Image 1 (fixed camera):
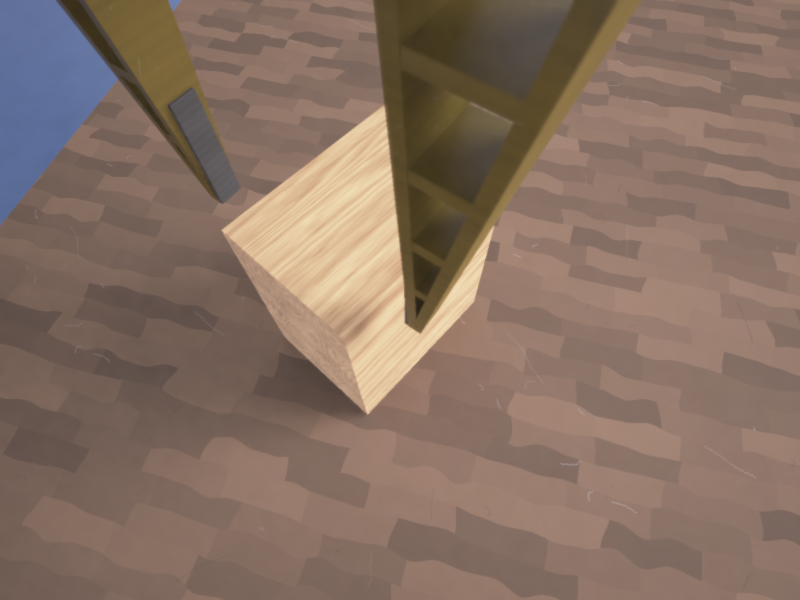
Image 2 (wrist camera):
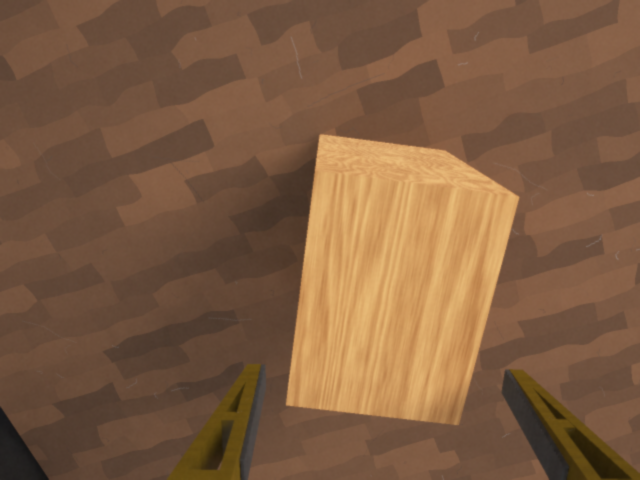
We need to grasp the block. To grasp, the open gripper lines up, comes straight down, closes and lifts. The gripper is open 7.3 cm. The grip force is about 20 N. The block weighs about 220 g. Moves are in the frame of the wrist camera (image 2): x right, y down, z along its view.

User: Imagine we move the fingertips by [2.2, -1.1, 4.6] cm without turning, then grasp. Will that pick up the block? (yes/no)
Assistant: no
